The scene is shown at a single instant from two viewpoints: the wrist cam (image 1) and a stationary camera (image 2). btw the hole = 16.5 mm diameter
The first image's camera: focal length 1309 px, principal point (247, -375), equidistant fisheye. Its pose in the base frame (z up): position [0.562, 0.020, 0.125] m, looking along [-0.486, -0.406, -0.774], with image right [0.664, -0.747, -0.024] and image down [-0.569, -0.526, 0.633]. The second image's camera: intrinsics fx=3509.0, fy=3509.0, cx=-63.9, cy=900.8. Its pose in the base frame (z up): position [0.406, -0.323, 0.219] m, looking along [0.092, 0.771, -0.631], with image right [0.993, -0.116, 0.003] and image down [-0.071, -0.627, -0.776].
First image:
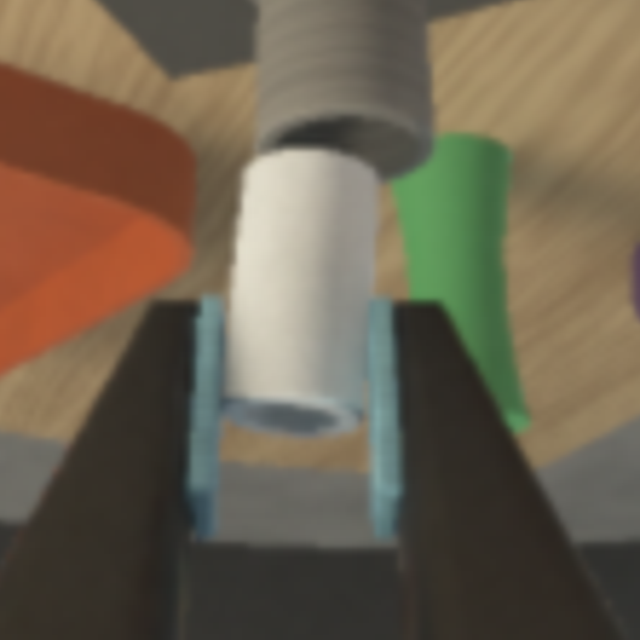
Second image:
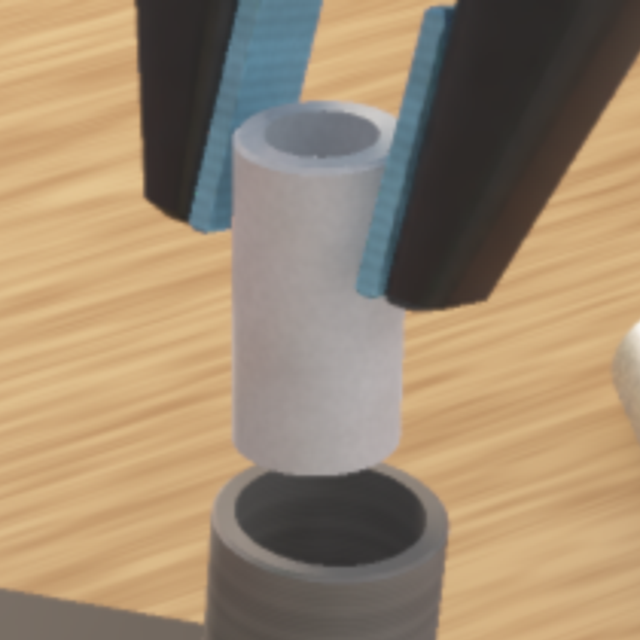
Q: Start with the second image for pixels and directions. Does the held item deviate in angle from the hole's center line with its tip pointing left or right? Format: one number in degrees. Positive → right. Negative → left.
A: 3

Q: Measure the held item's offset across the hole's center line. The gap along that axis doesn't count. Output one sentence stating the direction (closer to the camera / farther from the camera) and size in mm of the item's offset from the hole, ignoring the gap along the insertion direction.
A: The item is 4 mm farther from the camera.

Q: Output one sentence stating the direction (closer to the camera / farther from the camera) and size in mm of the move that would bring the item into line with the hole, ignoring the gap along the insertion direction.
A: Move it 4 mm closer to the camera.

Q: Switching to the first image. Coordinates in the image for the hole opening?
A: (345, 151)

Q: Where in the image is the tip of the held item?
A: (312, 181)

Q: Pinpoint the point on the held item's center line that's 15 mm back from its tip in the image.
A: (301, 306)

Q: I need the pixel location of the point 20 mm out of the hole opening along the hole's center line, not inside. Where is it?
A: (348, 314)

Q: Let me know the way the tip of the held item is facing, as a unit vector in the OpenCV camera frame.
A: [0.10, -0.62, 0.78]

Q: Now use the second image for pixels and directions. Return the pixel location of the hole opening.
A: (330, 513)

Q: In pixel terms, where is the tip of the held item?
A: (315, 435)

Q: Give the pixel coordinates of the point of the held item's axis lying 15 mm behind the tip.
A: (318, 275)

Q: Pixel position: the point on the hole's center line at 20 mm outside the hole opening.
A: (348, 307)

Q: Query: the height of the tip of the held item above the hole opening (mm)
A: 5 mm

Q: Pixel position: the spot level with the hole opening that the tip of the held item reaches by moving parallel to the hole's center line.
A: (311, 485)

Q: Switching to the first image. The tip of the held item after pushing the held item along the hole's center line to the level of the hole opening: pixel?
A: (311, 141)

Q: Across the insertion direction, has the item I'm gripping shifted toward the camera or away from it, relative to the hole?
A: It has shifted toward the camera.

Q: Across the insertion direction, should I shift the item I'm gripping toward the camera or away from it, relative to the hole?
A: I should shift it away from the camera.
